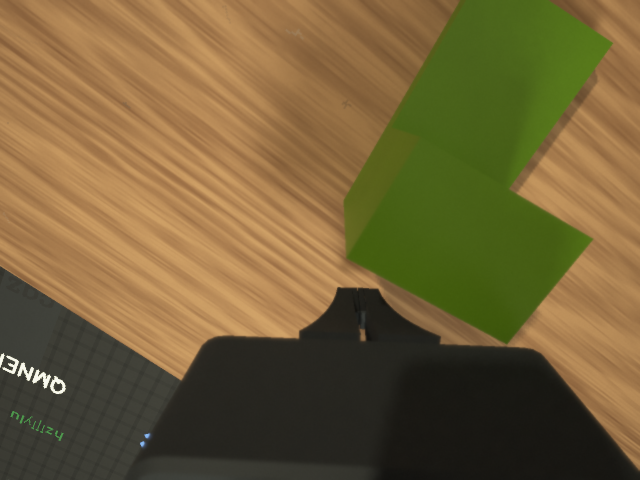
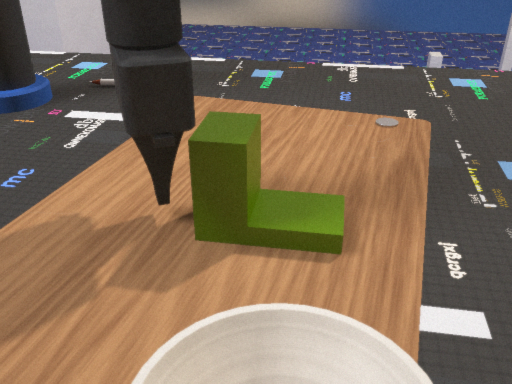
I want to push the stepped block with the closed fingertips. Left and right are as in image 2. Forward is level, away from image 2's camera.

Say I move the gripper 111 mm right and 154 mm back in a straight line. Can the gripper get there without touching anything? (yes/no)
no
